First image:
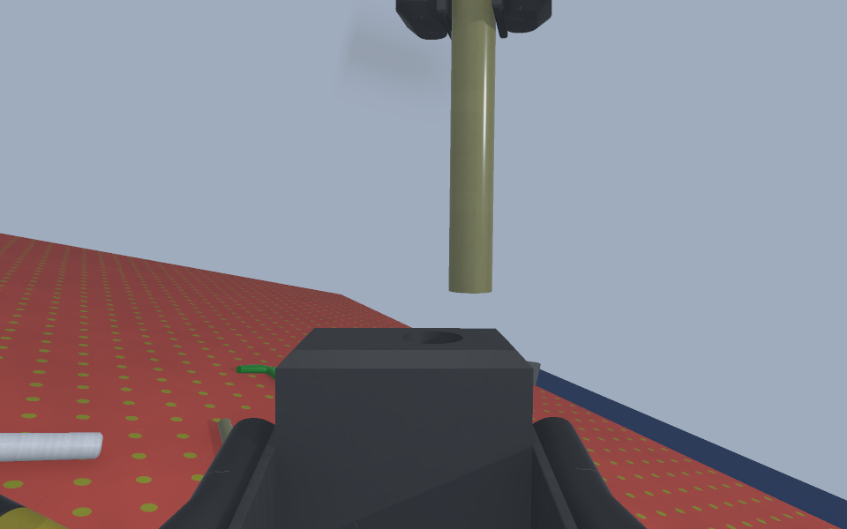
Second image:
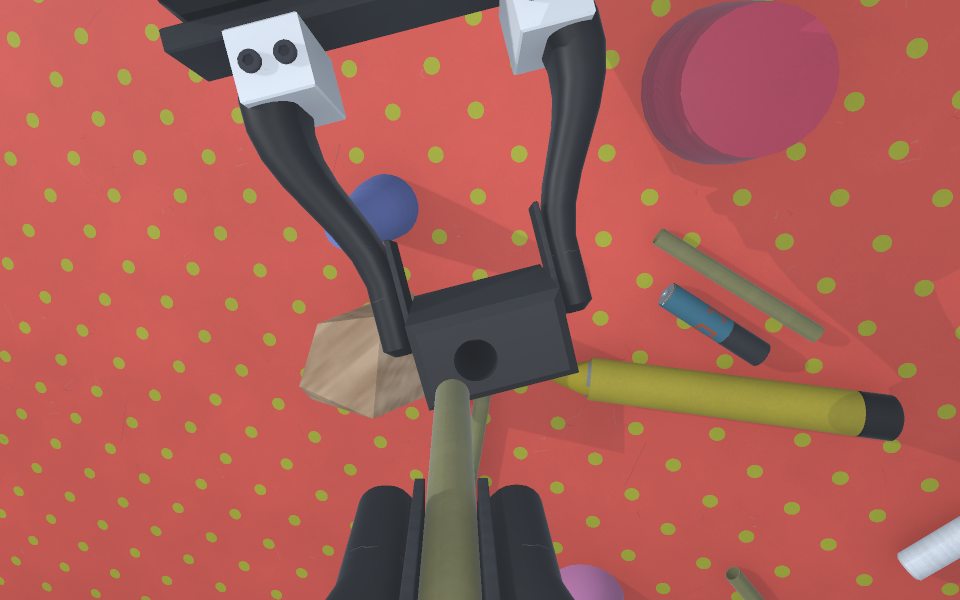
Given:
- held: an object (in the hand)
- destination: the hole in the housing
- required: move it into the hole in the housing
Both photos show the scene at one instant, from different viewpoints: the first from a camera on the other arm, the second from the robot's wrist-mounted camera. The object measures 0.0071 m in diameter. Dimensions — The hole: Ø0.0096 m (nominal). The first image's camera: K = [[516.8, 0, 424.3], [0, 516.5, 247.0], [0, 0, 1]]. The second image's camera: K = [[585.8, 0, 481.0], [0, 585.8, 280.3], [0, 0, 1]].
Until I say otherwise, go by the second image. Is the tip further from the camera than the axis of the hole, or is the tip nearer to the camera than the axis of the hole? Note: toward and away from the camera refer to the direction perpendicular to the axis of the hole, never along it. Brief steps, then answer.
The second image: tip at (452, 395), hole at (476, 360)
The first image: tip at (470, 290), hole at (432, 337)
Let g be the gap along the axis, d the offset away from the second image's camera, and s the offset to the right in the second image
s ≈ -5.3 mm
In the second image it looks 6.6 mm out along the axis: 0.33 g + 0.94 d + 0.06 s = 6.6
In the first image it looks 7.5 mm out along the axis: 0.98 g + 0.2 d + 0.03 s = 7.5
Solving: g = 6.8 mm, d = 5.0 mm
Answer: Further

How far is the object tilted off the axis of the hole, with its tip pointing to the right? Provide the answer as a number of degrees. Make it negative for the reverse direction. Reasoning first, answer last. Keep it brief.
Tip at (452, 395)
50 mm back along its center line: (450, 551)
If it were straight, that would be at (450, 551)
The difference has a component of 0.0 px to the left
At about 8.09 px/mm, that's 0.0 / 8.09 = 0.0 mm
Its rear end leans asin(0.0 / 50) = 0° that way
Answer: 0

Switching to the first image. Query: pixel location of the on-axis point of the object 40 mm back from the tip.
(473, 41)

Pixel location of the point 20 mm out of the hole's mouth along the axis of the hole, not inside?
(433, 208)

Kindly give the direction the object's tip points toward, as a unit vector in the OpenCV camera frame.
[-0.01, 1.00, 0.03]

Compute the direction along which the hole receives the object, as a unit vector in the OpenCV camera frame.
[-0.01, 1.00, 0.03]

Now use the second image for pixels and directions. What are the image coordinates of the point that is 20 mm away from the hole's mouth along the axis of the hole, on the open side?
(479, 395)

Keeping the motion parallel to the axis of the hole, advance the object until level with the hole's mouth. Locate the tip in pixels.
(452, 383)

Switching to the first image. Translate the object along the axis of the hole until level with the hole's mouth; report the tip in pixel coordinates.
(469, 332)

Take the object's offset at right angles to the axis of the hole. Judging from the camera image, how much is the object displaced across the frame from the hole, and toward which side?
5.9 mm toward the right

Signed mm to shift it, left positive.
5.9 mm
